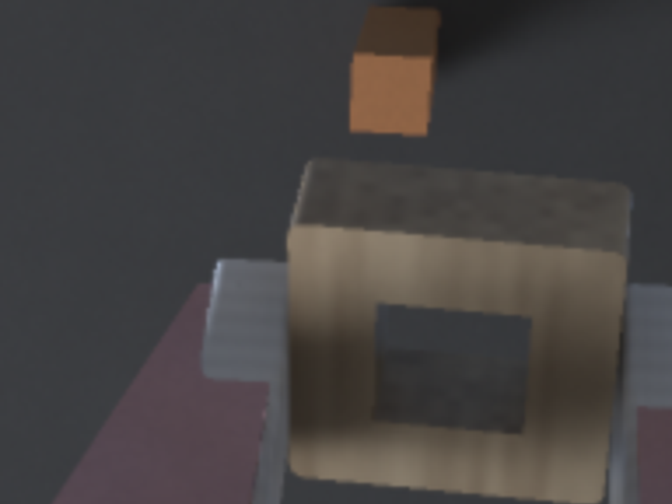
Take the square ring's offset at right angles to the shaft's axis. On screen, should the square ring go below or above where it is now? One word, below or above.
above
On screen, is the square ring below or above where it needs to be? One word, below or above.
below
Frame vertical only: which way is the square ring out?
Toward the bottom
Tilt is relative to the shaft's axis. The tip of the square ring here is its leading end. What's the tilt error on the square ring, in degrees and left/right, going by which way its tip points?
4° right
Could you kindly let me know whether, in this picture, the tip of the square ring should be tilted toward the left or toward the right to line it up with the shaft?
The tip should be tilted toward the left.
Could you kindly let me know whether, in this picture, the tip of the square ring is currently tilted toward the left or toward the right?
The tip is tilted toward the right.
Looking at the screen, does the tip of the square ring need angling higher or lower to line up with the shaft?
Lower
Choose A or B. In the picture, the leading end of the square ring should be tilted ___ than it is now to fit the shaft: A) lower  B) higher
A
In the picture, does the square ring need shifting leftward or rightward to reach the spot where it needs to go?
It needs shifting leftward.
